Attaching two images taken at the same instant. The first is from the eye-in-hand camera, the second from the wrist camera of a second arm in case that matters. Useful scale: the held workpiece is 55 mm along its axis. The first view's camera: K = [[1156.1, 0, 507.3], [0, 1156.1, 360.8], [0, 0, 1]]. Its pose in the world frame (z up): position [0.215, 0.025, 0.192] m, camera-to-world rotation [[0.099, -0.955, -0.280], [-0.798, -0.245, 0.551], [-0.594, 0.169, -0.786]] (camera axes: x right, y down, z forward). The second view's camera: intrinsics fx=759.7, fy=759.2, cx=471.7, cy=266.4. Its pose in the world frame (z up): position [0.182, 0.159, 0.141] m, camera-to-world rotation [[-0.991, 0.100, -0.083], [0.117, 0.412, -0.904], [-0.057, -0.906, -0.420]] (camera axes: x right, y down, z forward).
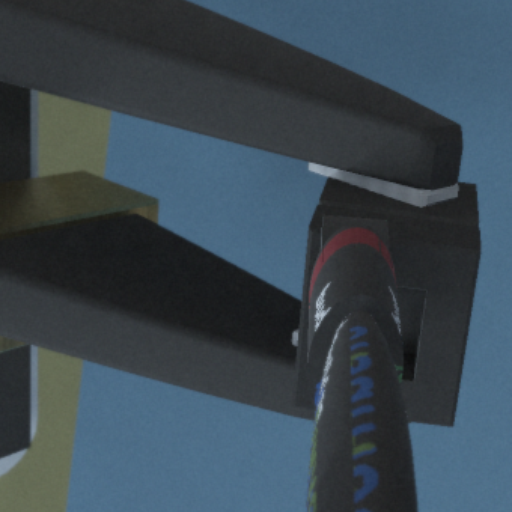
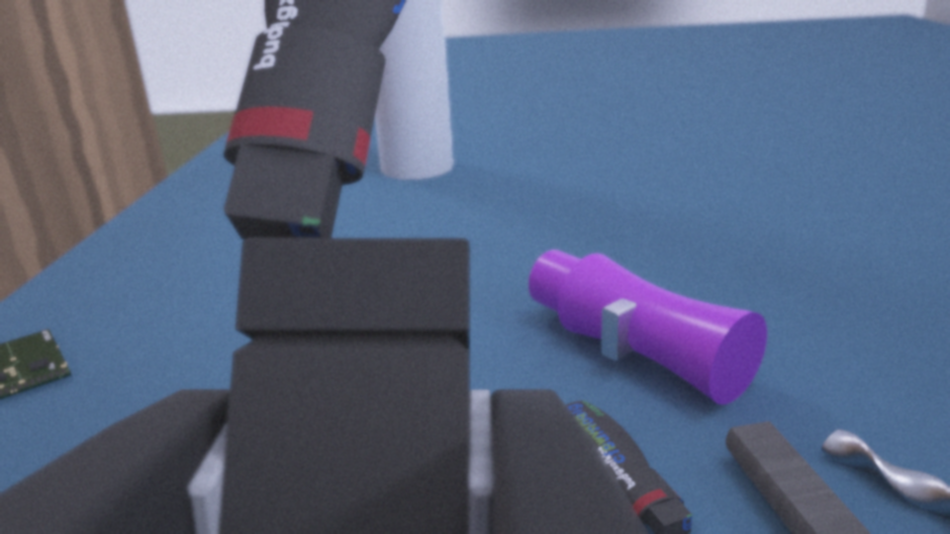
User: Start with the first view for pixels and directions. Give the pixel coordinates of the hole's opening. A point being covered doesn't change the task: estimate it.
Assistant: (383,332)
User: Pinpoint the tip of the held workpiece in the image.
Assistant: (351,257)
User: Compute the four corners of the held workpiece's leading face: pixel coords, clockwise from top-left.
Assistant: (324,215), (385,220), (377,297), (318,293)
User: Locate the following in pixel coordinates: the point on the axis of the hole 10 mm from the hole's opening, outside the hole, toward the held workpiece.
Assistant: (377,375)
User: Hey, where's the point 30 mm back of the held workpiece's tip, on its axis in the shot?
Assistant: (358,451)
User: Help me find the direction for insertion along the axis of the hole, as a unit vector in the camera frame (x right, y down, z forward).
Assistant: [-0.04, -0.40, 0.92]
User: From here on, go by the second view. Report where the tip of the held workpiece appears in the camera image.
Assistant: (277,232)
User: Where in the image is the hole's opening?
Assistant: (368,262)
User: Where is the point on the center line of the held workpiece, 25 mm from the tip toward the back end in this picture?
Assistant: (331,3)
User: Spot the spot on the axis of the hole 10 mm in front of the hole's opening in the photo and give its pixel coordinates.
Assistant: (372,161)
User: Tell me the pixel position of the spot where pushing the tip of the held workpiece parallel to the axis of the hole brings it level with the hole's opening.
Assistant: (276,251)
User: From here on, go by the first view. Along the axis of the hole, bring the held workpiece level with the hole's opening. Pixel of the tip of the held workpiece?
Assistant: (352,251)
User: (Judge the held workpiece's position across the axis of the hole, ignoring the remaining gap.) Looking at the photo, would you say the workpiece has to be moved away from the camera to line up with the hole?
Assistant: Yes
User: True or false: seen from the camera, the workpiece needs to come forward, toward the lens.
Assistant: False
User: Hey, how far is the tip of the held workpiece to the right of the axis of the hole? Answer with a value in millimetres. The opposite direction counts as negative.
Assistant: -4
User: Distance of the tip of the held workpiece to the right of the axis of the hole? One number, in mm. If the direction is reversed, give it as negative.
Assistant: -4
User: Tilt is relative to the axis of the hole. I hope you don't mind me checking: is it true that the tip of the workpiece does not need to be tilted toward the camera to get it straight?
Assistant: Yes
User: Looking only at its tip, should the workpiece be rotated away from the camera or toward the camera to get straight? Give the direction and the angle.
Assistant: Away from the camera, 7°
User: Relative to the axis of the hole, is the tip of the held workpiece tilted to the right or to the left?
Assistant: left
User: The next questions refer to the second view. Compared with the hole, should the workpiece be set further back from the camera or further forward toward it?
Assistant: Further back
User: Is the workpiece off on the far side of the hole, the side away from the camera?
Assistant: No
